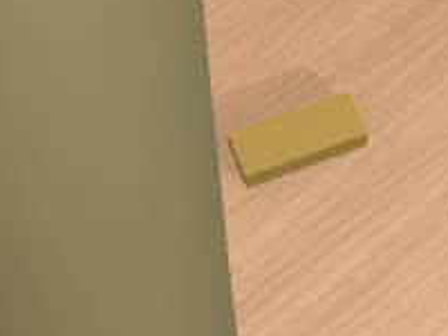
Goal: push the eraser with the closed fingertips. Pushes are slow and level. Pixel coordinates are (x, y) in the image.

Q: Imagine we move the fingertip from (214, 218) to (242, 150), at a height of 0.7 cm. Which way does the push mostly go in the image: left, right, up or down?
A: up

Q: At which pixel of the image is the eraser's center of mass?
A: (297, 139)

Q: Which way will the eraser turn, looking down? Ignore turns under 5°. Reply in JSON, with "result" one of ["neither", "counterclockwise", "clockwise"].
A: {"result": "clockwise"}
